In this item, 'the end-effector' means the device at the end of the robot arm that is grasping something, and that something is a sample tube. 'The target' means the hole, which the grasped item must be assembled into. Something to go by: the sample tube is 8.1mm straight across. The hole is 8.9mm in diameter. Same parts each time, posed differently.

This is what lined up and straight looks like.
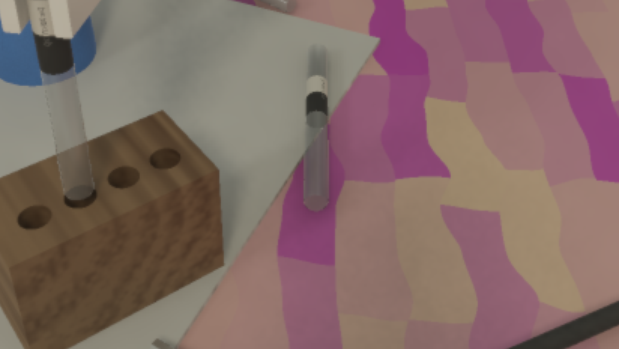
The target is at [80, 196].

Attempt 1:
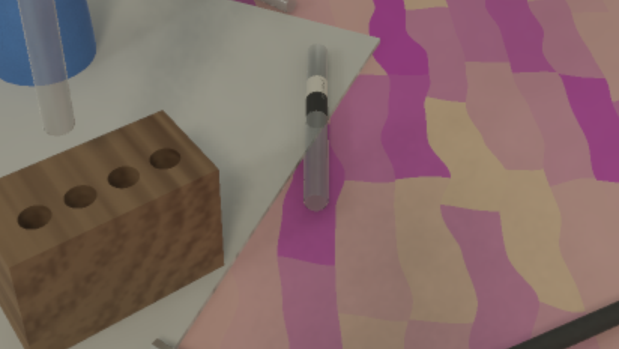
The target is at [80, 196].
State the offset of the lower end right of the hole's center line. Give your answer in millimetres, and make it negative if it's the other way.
-2.0
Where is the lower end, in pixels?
[59, 126]
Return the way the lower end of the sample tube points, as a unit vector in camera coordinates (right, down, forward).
[-0.01, 0.82, 0.57]

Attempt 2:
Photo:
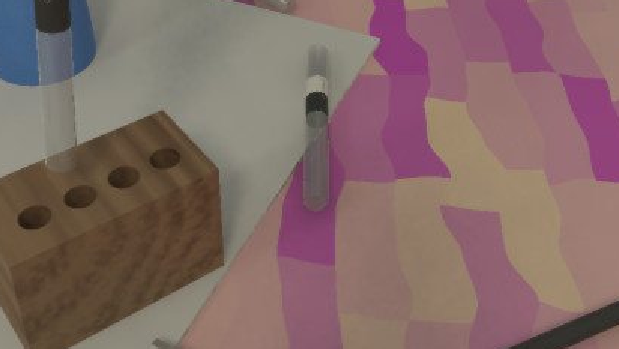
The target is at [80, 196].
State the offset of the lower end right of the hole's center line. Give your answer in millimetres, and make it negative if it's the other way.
-3.2
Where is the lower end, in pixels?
[61, 163]
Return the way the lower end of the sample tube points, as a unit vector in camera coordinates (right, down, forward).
[-0.09, 0.85, 0.51]

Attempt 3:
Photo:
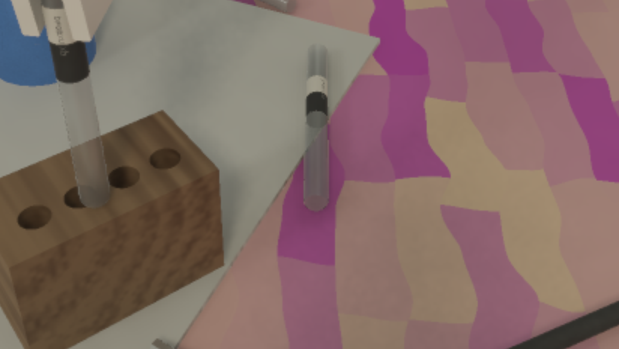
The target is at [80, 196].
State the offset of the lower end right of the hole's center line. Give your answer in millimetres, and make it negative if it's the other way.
+3.9
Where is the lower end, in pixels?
[95, 198]
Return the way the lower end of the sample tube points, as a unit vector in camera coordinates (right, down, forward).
[0.00, 0.82, 0.57]

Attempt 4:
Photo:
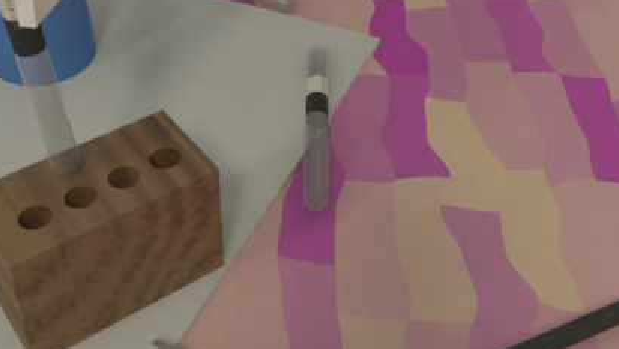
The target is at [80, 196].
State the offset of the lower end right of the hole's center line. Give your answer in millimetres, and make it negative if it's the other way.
-2.2
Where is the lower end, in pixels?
[65, 164]
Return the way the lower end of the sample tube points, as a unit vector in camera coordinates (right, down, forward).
[0.05, 0.78, 0.62]
